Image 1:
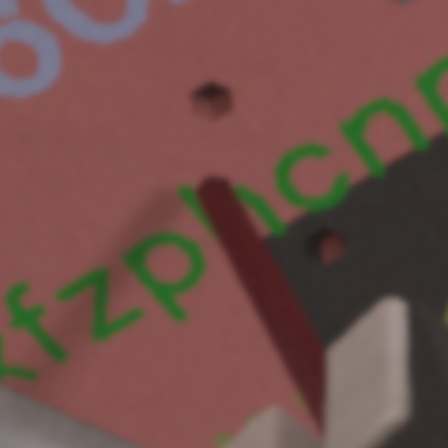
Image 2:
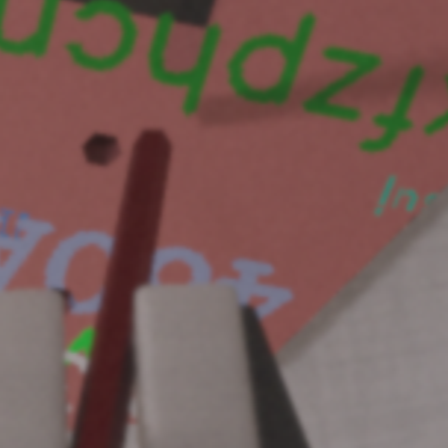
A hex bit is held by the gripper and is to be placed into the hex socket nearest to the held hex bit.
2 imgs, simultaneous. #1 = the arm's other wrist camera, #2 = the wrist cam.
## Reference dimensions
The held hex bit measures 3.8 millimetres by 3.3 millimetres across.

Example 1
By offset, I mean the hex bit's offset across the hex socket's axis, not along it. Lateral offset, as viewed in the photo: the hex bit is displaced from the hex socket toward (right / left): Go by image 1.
Left

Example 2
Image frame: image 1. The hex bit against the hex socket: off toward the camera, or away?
away

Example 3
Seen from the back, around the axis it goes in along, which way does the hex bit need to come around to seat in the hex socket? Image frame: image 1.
Clockwise

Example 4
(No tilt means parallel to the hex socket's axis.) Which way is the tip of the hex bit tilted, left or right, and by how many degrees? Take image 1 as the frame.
Left, 10 degrees

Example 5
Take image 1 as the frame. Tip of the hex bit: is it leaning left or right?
Left.

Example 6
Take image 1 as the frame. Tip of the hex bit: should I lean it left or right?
Right.
